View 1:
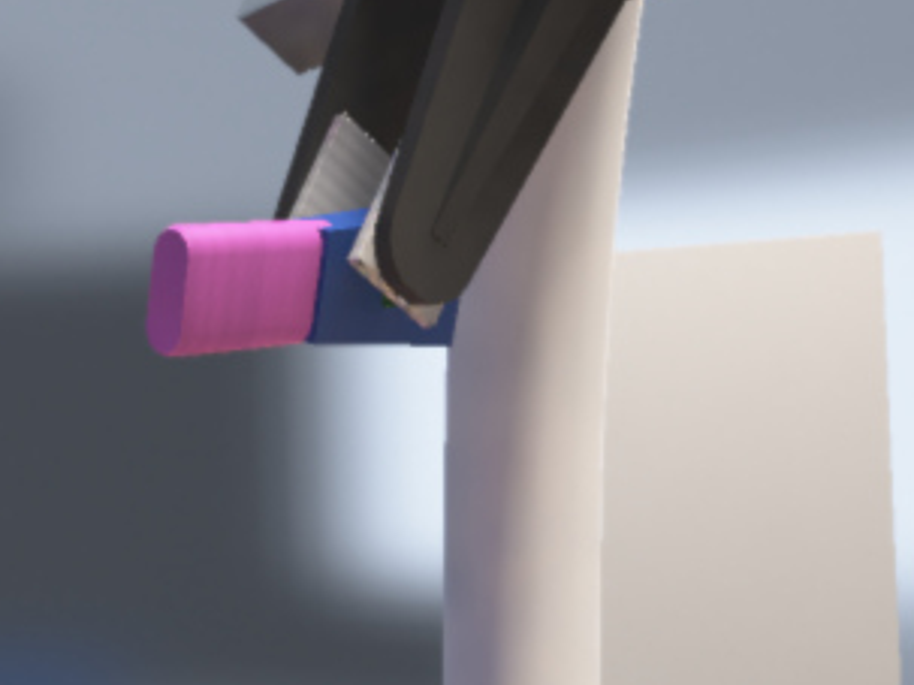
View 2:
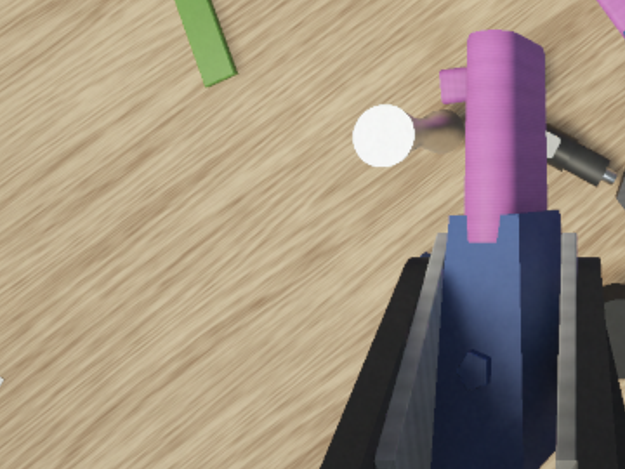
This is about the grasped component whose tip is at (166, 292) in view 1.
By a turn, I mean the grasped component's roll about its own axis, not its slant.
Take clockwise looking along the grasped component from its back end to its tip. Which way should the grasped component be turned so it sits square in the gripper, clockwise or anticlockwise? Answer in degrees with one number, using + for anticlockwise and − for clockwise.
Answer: -17
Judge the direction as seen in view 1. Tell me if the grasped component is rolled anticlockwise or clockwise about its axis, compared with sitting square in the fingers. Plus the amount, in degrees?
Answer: 17 degrees clockwise
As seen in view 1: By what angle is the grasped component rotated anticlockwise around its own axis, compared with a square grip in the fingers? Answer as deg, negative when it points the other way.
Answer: -17
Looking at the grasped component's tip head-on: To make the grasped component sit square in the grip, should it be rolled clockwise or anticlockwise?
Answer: anticlockwise
